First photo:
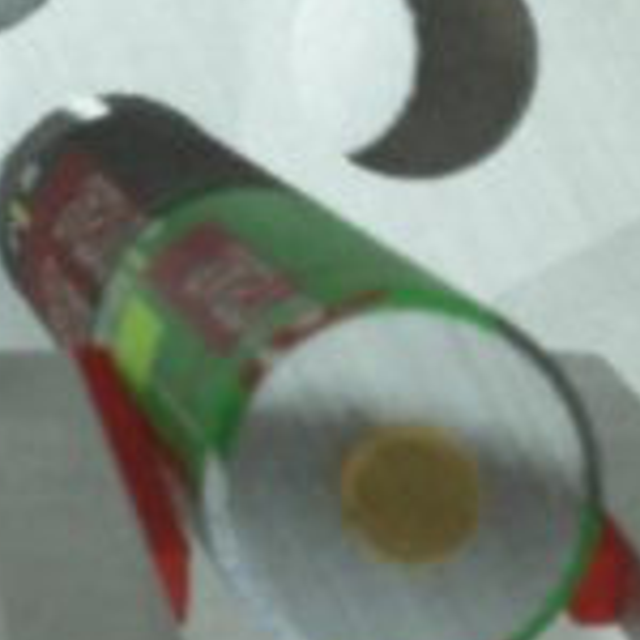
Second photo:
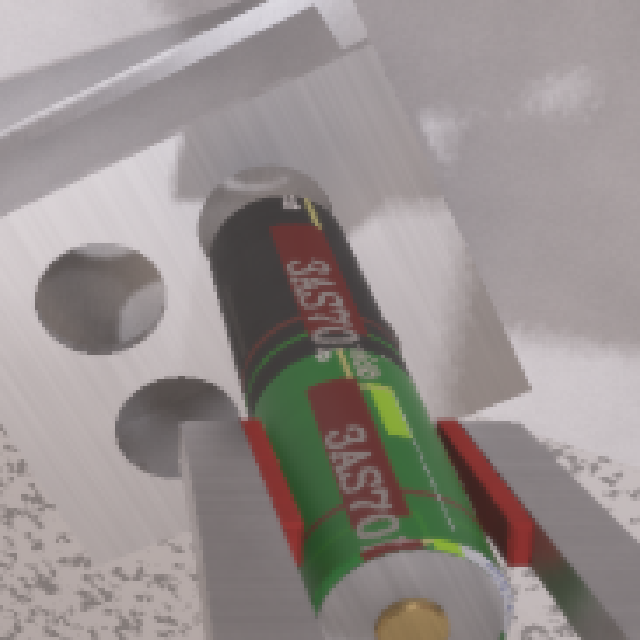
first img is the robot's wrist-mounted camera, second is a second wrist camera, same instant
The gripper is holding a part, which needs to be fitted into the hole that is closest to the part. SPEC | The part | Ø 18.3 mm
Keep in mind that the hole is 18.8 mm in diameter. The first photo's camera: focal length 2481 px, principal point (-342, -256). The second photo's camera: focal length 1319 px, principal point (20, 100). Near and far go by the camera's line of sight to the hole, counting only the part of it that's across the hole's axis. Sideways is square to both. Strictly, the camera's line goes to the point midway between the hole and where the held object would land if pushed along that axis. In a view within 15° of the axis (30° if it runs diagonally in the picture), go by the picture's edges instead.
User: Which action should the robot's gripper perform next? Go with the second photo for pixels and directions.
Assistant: It's lined up and straight, so guide it straight in.
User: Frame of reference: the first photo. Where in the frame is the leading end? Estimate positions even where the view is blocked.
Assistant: (134, 235)
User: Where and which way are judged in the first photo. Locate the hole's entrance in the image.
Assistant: (117, 217)
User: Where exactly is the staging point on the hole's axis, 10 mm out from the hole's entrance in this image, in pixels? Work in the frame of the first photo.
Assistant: (143, 240)
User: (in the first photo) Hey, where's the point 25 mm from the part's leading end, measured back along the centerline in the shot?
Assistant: (211, 308)
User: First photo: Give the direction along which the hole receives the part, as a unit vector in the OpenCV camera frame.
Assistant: [0.00, 0.03, 1.00]
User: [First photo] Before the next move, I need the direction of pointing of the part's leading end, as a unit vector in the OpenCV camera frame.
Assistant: [0.00, 0.02, 1.00]
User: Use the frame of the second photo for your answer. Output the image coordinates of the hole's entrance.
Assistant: (265, 225)
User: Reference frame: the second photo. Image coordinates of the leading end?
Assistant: (277, 255)
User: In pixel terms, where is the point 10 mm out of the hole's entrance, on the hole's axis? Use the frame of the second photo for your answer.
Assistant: (278, 262)
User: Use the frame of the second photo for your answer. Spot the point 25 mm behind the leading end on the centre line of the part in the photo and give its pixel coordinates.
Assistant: (316, 362)
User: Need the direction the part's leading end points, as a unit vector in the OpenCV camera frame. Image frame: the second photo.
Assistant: [0.00, -0.39, 0.92]
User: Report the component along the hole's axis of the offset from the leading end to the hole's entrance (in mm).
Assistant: 8.0 mm
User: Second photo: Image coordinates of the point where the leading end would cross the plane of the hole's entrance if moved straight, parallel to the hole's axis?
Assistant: (267, 225)
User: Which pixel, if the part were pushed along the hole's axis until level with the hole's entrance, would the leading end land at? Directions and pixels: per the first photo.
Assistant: (113, 217)
